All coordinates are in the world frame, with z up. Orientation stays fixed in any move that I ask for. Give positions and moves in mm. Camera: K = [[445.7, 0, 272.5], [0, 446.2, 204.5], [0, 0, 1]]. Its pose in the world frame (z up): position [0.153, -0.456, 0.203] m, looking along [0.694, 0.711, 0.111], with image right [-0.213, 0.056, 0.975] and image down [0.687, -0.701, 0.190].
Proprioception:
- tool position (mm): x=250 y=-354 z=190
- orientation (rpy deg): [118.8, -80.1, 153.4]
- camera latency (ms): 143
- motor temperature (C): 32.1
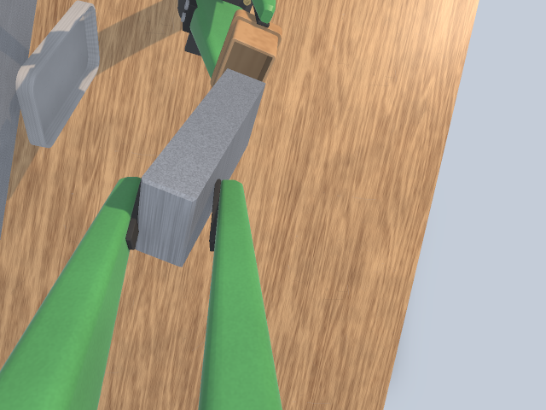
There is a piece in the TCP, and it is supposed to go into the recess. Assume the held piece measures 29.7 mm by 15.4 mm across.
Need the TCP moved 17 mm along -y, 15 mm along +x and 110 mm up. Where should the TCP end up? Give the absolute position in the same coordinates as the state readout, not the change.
x=265 y=-371 z=300
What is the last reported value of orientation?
[118.8, -80.1, 153.4]
